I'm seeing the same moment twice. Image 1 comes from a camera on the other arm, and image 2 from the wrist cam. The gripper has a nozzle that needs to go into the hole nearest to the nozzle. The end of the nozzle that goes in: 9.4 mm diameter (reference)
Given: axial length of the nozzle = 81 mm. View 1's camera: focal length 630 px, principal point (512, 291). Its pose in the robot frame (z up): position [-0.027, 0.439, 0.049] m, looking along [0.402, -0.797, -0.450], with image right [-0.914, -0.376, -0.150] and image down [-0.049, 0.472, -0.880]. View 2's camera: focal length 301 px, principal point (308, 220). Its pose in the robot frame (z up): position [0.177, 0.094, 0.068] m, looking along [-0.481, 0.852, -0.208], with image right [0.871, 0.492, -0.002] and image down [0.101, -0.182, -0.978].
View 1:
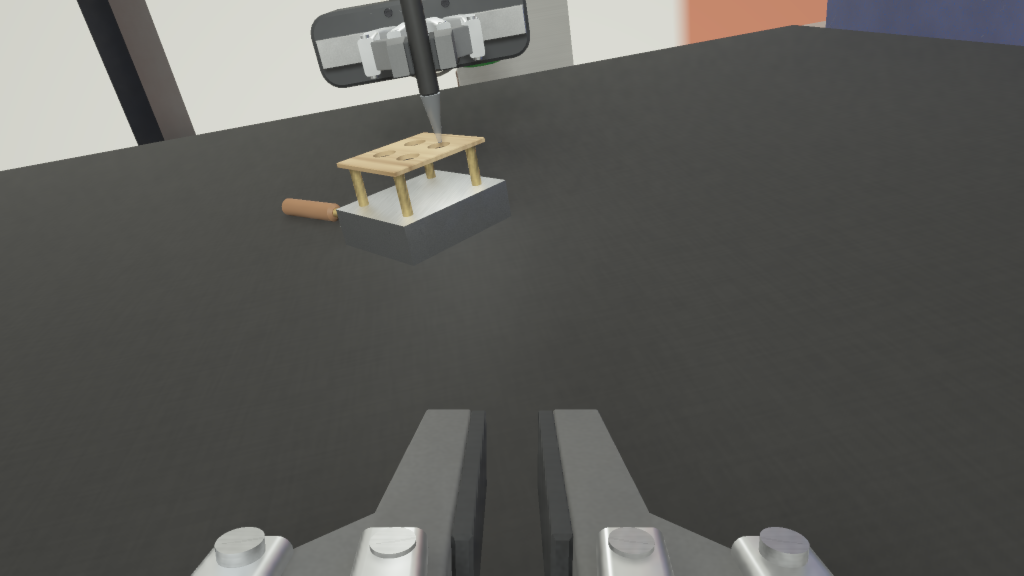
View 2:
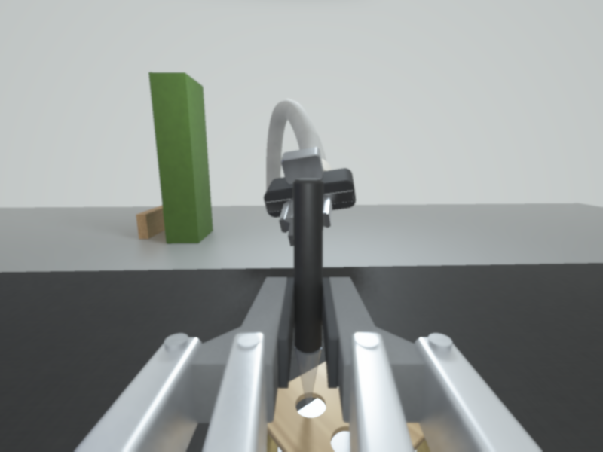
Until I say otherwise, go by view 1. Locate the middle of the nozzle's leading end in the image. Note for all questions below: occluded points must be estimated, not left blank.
(439, 142)
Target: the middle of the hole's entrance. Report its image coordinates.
(438, 145)
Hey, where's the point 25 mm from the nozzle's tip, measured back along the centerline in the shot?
(429, 89)
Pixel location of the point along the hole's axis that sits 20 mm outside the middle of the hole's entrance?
(430, 103)
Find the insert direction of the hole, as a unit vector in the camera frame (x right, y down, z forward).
[0.15, 0.88, 0.45]
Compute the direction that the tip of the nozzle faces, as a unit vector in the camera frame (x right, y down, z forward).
[0.15, 0.88, 0.46]
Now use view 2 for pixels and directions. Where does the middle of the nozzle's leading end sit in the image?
(308, 402)
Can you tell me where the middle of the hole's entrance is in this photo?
(310, 404)
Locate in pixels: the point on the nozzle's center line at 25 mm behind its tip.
(308, 340)
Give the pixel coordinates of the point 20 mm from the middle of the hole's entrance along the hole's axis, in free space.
(310, 355)
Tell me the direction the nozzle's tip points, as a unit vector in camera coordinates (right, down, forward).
[0.00, 0.98, 0.20]
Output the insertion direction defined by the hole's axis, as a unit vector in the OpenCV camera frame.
[0.00, 0.98, 0.21]
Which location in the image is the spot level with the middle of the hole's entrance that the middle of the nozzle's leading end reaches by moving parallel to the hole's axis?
(308, 405)
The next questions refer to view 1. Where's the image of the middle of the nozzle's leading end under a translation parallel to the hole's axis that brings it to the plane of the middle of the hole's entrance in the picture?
(440, 144)
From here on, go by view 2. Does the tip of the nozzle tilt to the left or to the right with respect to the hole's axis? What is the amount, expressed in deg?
0.1° left
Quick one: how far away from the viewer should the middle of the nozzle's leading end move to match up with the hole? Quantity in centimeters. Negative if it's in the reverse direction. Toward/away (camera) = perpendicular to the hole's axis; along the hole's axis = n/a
+0.06
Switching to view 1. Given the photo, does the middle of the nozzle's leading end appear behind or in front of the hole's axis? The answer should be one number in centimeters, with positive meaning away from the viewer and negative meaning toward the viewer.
+0.06
